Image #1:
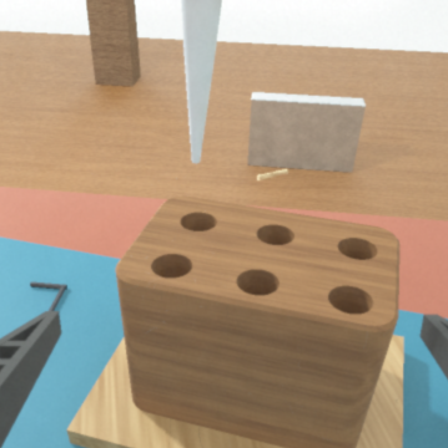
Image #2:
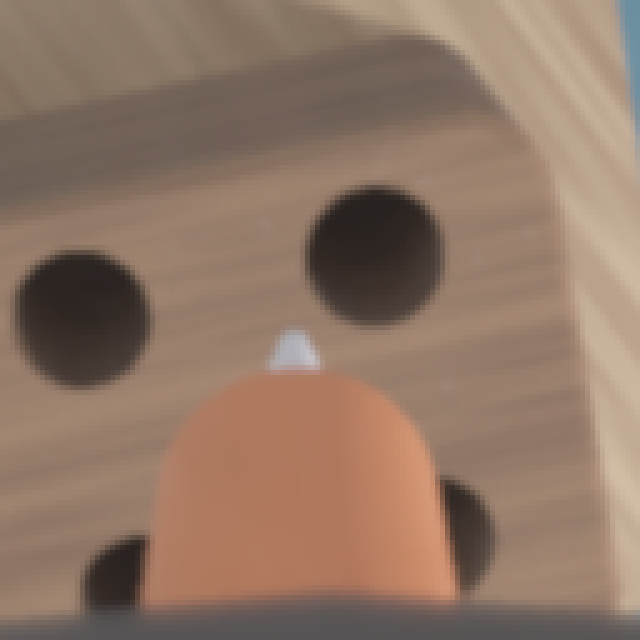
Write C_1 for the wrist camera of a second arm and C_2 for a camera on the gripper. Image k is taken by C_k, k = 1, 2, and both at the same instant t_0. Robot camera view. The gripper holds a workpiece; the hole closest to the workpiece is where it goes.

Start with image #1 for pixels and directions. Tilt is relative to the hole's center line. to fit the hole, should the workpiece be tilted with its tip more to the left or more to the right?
right
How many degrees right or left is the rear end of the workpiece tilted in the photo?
2° right.
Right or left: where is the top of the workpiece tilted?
right
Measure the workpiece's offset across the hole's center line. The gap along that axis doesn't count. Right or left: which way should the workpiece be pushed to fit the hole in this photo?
It should be pushed to the left.
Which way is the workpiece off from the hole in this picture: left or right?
right
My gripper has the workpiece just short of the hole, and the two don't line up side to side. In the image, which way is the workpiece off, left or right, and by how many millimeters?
Right, 8.7 mm
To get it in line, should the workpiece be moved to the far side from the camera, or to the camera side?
To the far side from the camera, 5.6 mm.
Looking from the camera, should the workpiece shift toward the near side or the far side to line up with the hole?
Far side
